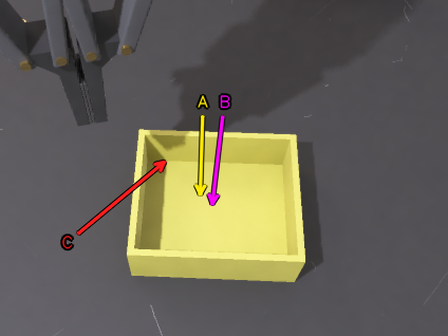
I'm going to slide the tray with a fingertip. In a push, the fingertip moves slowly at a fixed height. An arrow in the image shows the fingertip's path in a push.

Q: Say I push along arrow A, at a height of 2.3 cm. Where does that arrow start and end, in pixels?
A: From (202, 116) to (200, 194)

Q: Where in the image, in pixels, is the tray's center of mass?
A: (214, 207)

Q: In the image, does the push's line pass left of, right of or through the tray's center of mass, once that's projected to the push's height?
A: Left of it

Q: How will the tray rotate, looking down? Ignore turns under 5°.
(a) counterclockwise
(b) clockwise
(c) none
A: a
